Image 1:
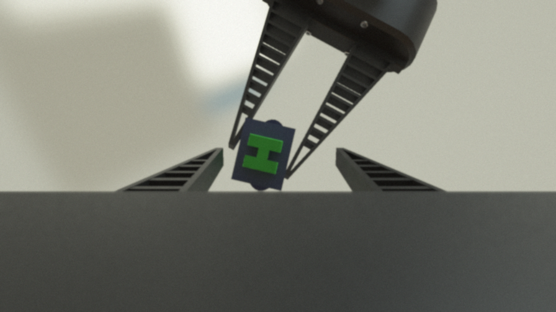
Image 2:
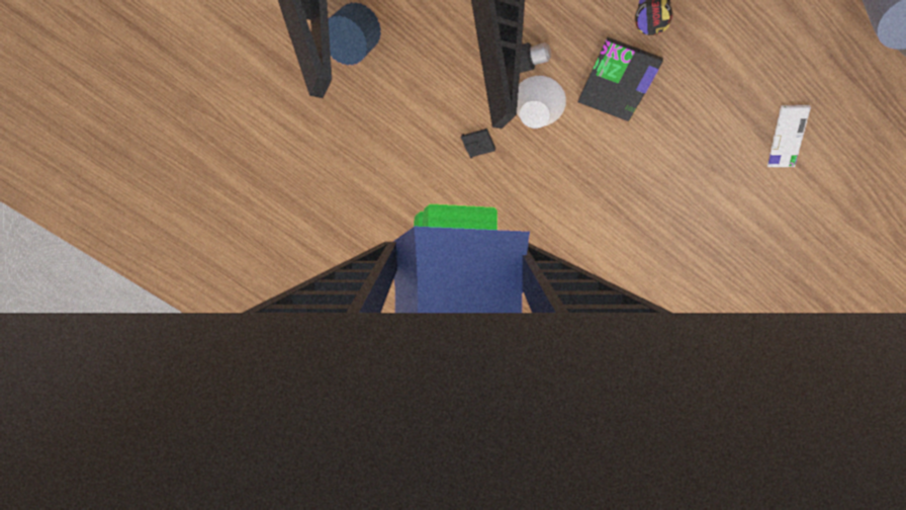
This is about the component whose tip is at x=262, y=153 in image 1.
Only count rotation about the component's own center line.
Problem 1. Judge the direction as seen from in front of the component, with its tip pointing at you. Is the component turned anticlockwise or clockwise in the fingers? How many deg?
anticlockwise, 15°

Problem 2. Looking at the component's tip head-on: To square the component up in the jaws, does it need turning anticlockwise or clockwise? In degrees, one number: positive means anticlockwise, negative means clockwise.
-15

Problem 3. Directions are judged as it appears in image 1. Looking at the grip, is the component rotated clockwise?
no

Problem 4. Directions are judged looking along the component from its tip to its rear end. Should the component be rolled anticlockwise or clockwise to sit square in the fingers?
clockwise
